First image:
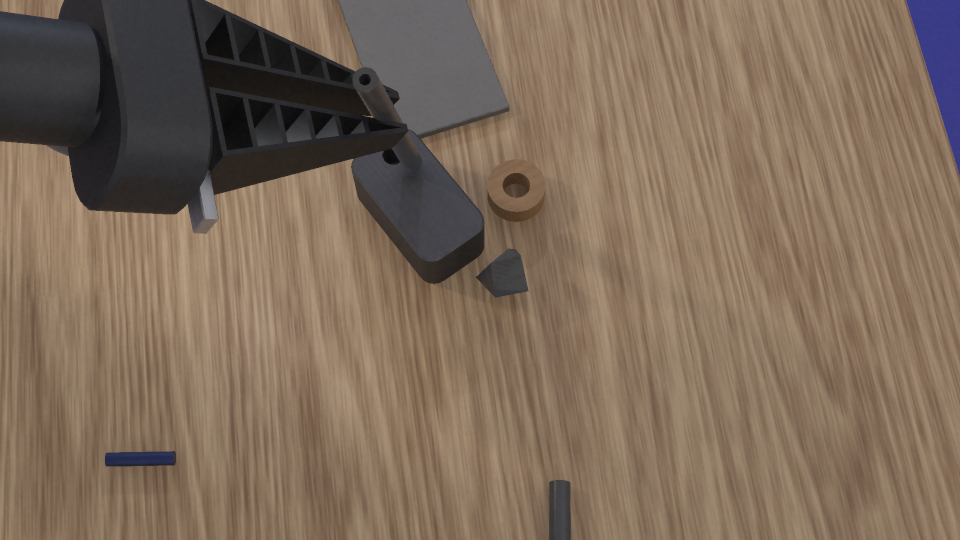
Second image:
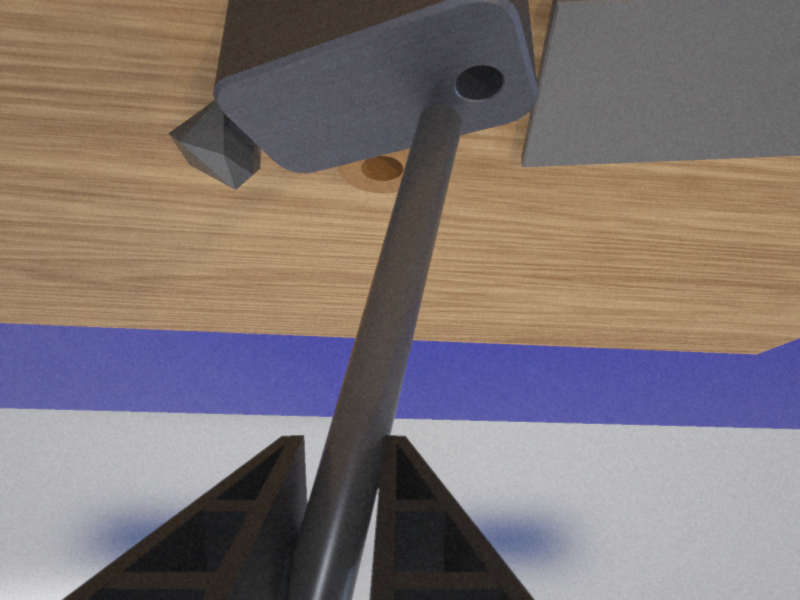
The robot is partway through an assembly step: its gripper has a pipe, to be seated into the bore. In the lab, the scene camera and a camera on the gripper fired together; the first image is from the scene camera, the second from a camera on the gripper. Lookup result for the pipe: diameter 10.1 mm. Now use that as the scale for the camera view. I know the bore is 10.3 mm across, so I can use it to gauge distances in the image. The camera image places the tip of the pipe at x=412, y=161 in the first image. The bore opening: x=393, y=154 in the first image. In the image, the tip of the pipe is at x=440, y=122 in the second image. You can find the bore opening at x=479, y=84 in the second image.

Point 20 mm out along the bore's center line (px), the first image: x=390, y=135
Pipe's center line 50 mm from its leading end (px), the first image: x=397, y=136
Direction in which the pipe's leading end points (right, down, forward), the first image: [0.08, 0.14, 0.99]
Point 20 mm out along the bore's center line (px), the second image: x=483, y=162
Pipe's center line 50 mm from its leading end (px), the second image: x=391, y=313
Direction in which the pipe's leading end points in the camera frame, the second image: [0.22, -0.86, 0.47]
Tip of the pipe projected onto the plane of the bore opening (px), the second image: x=440, y=109
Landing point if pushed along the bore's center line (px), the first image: x=412, y=165
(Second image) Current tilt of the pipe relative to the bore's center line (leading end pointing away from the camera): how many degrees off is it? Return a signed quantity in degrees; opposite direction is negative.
+9
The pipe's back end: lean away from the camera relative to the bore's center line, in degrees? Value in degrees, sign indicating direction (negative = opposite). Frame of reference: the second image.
-9
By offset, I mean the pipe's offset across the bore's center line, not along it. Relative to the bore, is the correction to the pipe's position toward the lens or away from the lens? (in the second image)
Toward the lens
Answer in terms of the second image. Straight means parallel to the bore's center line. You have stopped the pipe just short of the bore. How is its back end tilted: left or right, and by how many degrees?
Left, 11°
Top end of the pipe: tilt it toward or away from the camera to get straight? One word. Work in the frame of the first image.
away
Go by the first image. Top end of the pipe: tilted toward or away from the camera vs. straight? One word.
toward
